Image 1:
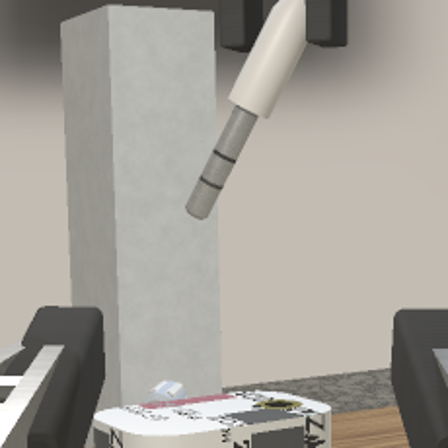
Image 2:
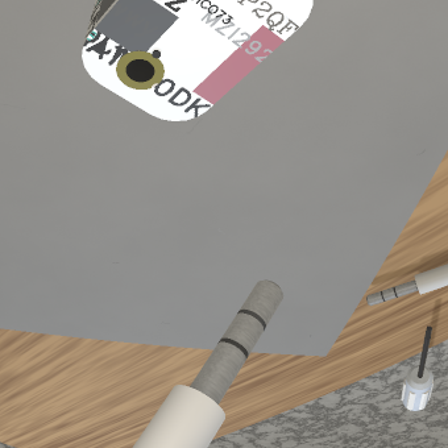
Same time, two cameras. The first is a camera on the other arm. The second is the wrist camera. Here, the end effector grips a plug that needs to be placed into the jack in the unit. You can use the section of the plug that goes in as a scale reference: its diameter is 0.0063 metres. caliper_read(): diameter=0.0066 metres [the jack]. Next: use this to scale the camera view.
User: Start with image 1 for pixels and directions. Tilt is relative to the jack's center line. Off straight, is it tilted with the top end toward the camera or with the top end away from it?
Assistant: Top toward

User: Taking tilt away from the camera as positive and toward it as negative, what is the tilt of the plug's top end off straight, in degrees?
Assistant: -11°

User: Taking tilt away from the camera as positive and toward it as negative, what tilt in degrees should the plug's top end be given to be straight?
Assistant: +11°

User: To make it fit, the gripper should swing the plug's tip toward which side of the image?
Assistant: Right

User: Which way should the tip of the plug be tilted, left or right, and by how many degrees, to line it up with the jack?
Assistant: Right, 28 degrees

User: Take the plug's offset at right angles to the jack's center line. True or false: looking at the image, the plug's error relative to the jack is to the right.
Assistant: False

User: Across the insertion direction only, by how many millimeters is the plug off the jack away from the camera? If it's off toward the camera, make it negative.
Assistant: +31.4 mm
